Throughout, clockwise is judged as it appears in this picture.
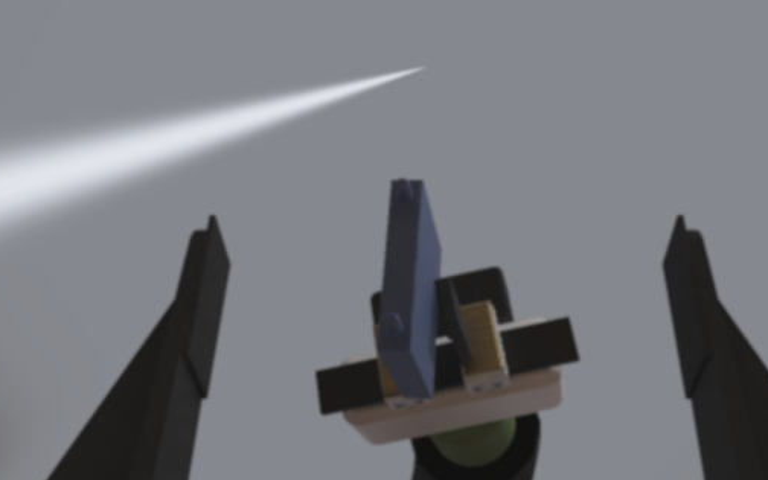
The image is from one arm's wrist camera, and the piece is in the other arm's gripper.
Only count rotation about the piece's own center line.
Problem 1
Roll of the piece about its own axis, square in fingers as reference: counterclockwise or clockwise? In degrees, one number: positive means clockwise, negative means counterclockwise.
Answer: 13
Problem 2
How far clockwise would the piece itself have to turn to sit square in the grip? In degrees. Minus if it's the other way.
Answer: -13
